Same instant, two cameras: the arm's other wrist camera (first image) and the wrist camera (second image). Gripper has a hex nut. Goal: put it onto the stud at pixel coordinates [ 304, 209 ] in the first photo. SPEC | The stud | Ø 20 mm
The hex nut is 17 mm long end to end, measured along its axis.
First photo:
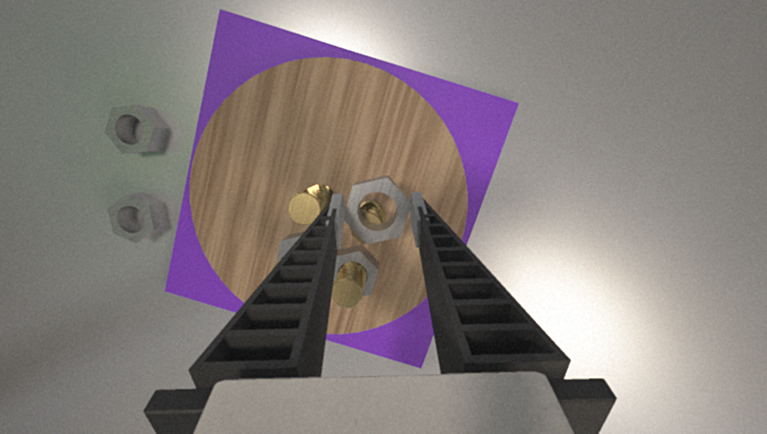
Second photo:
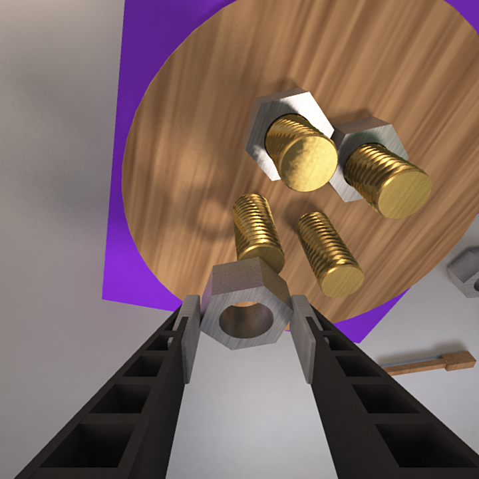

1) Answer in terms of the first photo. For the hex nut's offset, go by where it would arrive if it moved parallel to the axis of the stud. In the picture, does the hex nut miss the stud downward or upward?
It misses upward in the picture.
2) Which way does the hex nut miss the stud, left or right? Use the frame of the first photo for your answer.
right
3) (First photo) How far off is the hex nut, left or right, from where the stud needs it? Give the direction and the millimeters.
43 mm right
